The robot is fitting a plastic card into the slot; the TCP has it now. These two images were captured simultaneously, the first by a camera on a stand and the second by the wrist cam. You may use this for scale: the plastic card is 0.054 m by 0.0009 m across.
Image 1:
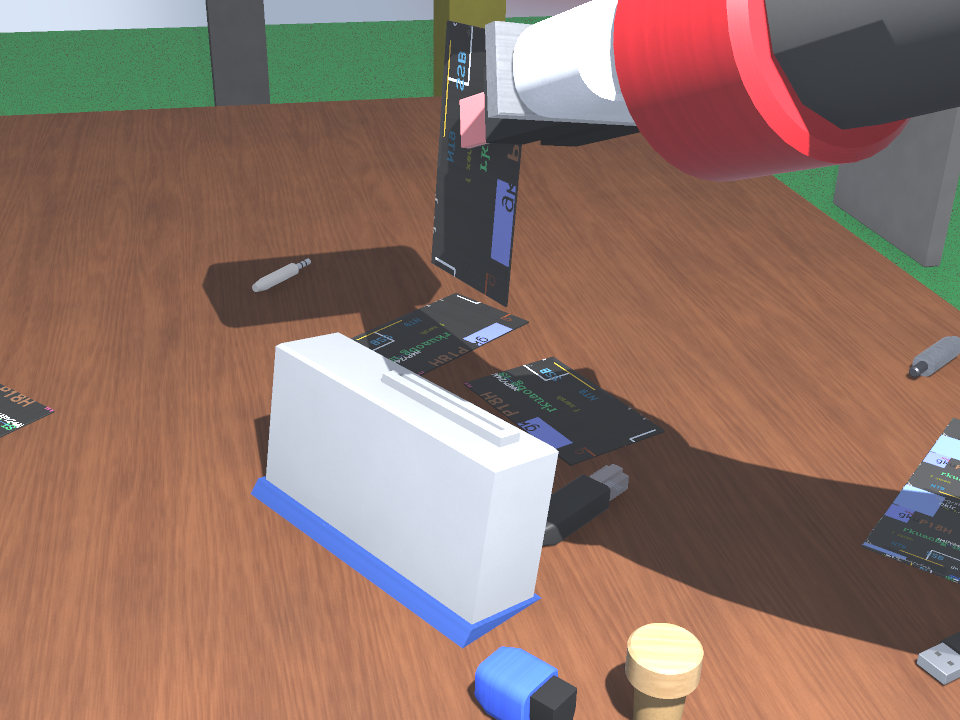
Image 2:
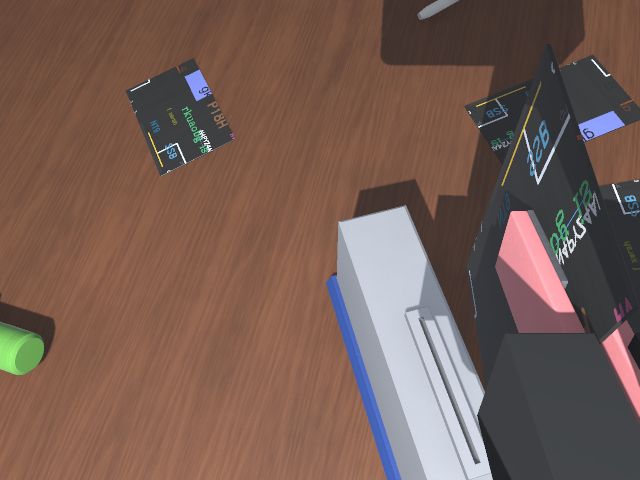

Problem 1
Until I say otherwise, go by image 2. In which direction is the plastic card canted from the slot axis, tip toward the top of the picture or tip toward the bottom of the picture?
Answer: Down
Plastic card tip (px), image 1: (467, 283)
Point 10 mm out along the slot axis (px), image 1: (452, 375)
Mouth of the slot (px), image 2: (447, 385)

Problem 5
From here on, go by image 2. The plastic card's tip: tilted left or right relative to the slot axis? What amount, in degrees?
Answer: Right, 2°
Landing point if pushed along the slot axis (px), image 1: (451, 399)
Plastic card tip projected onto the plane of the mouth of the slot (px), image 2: (451, 383)
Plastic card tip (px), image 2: (480, 345)
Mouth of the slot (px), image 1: (449, 400)
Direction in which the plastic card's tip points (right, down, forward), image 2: [0.05, 0.52, 0.85]

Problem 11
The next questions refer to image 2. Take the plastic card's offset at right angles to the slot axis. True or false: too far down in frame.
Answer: False

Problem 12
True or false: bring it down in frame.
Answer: True
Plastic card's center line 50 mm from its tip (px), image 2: (525, 262)

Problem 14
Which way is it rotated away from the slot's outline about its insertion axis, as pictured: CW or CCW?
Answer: CW

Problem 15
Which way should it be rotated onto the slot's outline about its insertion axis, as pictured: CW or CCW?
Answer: CCW
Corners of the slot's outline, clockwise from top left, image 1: (397, 374), (401, 373), (504, 428), (500, 430)
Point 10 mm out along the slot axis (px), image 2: (452, 378)
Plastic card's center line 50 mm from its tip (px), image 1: (478, 140)
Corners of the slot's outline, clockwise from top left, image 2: (418, 318), (423, 317), (480, 461), (474, 463)
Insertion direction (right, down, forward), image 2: [0.01, 0.49, 0.87]

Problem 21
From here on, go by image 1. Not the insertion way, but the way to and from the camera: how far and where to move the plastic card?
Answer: 1 mm closer to the camera

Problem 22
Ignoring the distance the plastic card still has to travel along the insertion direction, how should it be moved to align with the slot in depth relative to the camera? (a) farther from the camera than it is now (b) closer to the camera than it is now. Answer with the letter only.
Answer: b

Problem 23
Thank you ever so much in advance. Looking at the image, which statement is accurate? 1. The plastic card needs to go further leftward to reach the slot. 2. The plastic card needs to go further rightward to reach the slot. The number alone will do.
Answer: 1
